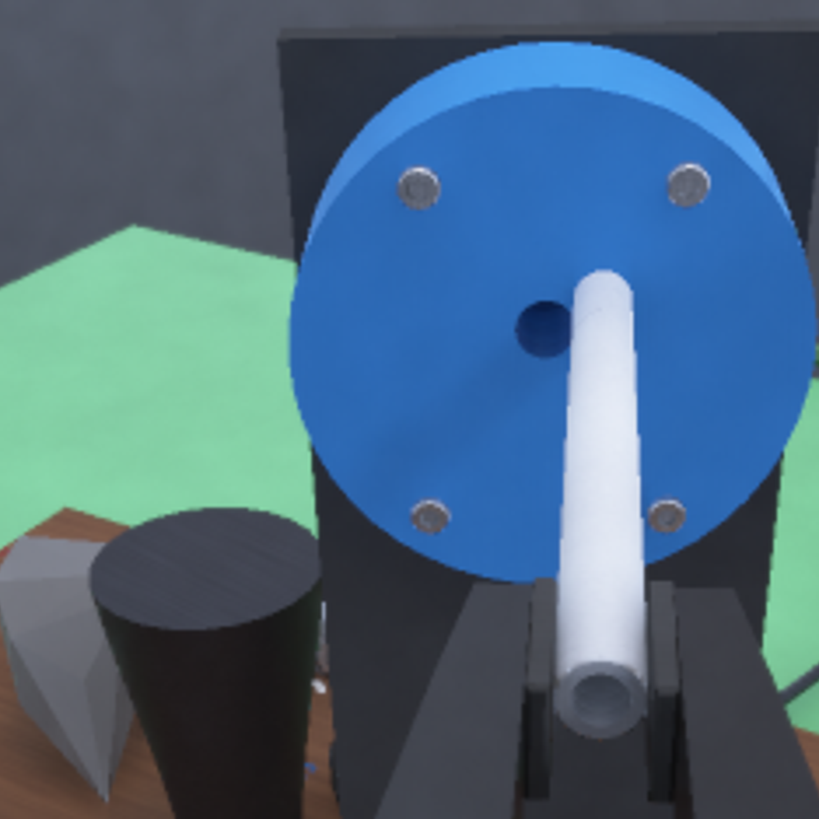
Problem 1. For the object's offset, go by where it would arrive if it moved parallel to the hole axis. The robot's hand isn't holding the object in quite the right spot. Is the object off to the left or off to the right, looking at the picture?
It's off to the right.
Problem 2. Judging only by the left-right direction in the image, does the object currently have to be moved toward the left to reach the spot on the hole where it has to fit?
Yes
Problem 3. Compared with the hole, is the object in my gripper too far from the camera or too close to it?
It's too close to the camera.
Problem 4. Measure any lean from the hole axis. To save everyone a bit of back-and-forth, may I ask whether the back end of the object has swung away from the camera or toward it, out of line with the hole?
Toward
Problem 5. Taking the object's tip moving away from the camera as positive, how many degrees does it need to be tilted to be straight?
-5°
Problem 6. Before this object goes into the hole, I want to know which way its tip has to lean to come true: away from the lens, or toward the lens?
Toward the lens
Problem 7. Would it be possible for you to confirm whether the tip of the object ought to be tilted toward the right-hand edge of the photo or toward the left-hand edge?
It ought to be tilted toward the left-hand edge.
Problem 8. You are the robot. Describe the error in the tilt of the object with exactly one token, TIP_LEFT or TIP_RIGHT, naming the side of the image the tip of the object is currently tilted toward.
TIP_RIGHT
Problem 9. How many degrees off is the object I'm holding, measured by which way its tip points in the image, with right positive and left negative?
2°
